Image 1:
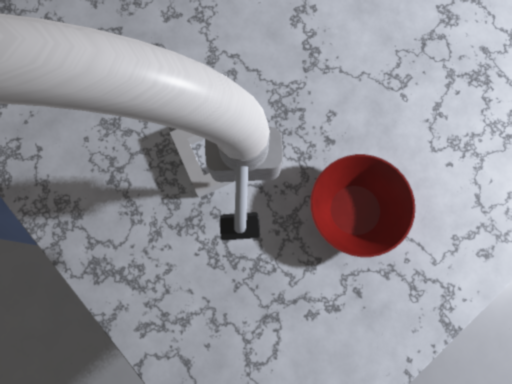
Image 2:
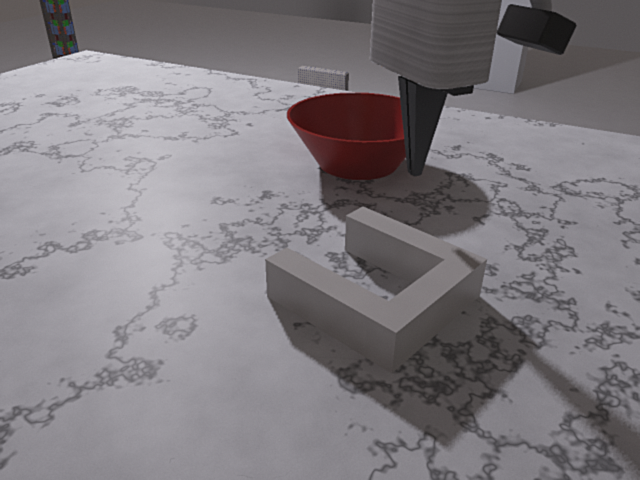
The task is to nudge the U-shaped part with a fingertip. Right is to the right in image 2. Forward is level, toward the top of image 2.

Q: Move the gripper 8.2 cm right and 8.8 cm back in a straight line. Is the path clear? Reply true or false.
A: true
